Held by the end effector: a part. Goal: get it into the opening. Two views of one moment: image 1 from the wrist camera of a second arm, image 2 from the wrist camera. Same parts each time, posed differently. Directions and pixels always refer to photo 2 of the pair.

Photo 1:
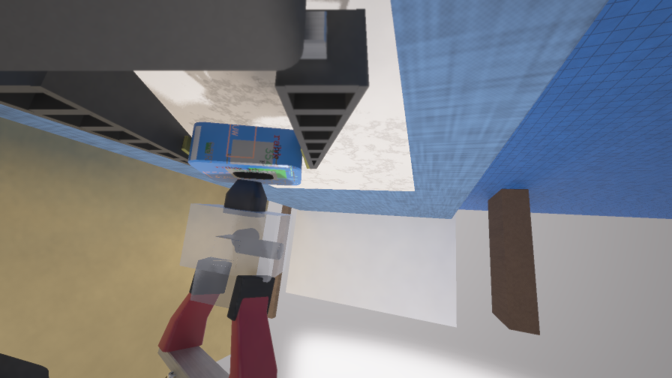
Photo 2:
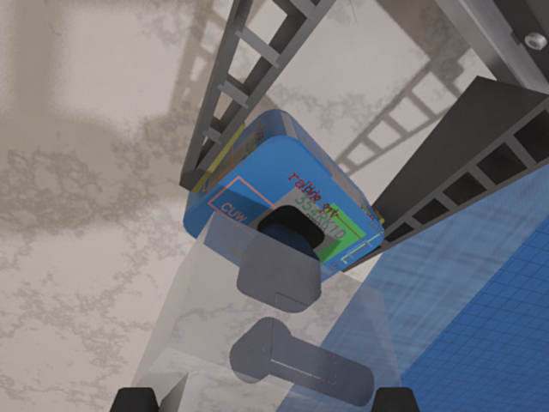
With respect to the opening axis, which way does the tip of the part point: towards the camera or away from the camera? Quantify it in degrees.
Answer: 0°
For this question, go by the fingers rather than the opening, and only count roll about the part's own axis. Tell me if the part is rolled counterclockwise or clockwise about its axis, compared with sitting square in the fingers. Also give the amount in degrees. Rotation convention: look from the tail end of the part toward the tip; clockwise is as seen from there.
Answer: 31° clockwise
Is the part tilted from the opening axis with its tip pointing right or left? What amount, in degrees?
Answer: 10° right
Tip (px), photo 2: [283, 237]
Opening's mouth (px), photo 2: [291, 233]
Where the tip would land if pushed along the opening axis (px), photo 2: [282, 232]
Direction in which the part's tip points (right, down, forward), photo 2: [0.08, -0.61, 0.79]

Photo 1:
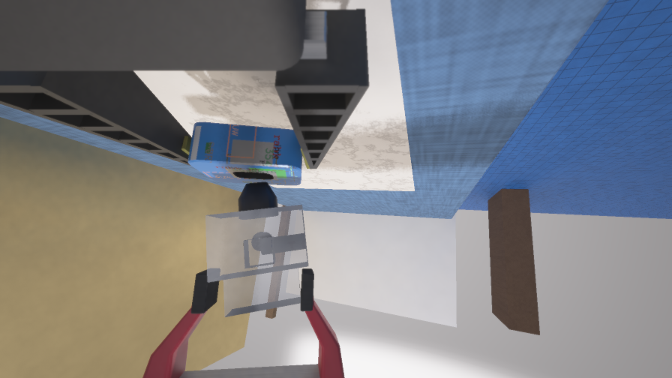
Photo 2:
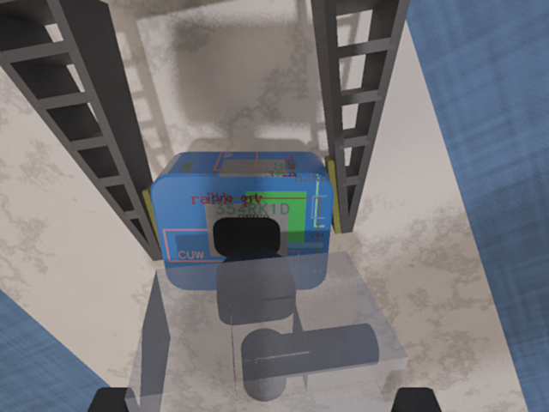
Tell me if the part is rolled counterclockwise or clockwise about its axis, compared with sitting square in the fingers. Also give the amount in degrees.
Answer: 0°
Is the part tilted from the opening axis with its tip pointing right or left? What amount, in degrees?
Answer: 9° left
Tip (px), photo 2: [250, 258]
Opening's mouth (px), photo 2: [246, 237]
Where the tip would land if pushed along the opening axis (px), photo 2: [251, 251]
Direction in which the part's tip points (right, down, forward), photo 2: [-0.16, -0.47, 0.87]

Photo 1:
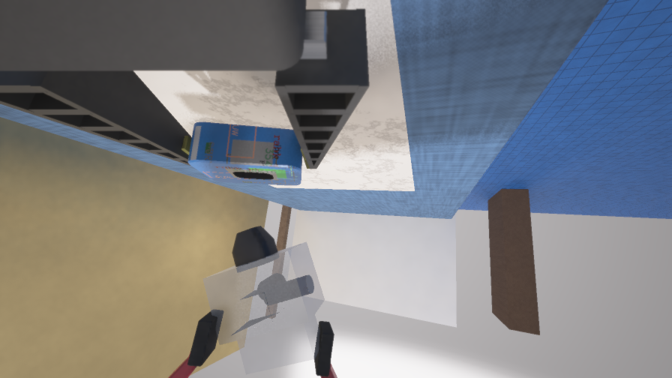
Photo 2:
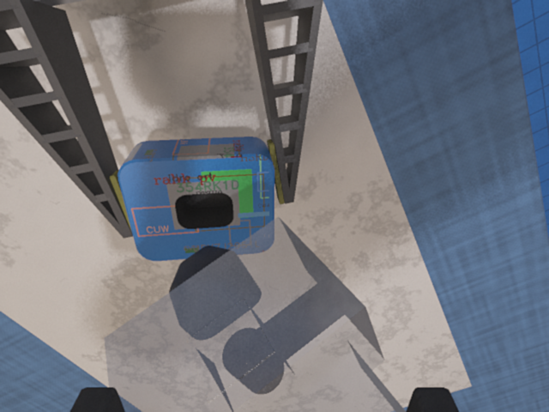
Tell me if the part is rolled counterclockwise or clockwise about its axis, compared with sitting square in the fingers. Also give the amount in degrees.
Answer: 23° counterclockwise
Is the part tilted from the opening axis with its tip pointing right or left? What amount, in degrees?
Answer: 20° left
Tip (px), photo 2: [200, 262]
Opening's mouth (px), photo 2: [205, 211]
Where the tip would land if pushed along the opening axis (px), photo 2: [205, 211]
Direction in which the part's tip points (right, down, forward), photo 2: [-0.46, -0.46, 0.75]
